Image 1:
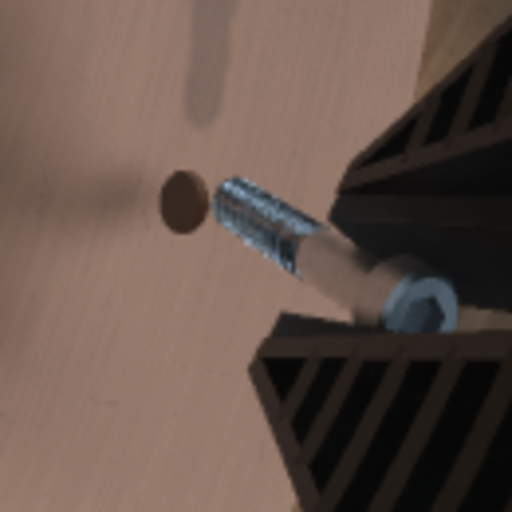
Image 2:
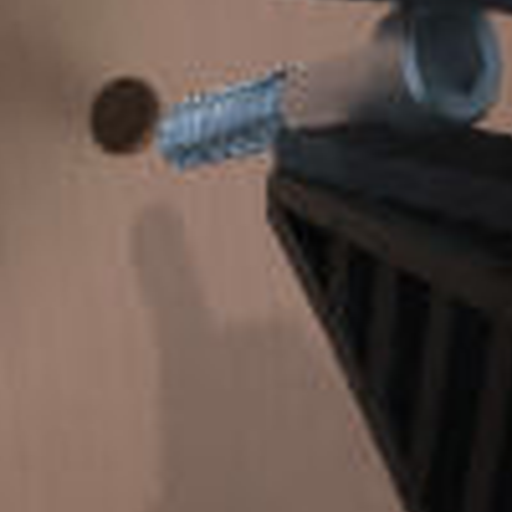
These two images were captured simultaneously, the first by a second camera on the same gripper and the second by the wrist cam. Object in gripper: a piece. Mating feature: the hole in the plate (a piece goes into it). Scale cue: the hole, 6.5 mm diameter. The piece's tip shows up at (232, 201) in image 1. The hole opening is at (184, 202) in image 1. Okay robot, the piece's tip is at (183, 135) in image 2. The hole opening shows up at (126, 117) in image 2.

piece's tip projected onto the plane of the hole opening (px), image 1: (181, 197)
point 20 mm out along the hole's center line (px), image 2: (254, 156)
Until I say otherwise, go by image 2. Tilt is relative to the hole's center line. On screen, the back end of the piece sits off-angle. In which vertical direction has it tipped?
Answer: Up
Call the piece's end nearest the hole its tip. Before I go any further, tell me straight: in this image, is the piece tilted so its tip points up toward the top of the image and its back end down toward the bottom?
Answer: No
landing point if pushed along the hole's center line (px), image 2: (132, 120)
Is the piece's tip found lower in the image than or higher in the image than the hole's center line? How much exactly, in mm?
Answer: 0 mm
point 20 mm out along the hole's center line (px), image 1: (309, 214)
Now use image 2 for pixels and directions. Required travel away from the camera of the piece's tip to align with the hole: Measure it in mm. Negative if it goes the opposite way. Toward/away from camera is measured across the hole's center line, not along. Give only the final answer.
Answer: -1
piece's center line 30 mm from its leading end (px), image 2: (431, 66)
